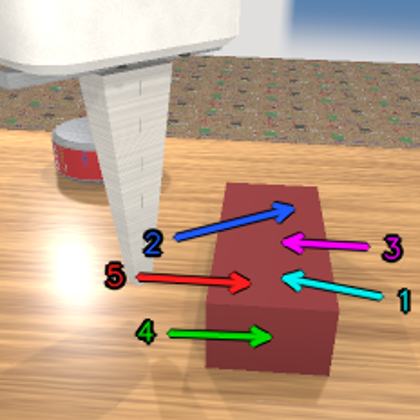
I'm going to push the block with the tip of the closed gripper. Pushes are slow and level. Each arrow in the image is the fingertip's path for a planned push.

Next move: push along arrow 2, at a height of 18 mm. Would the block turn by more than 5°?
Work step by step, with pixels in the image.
The push goes from [177, 237] to [290, 209].
In the image, it goes mostly right.
The center of mass is at [269, 263].
The push's line passes above the center of mass.
Pushing right, above the center of mass, turns it clockwise.
Answer: Yes
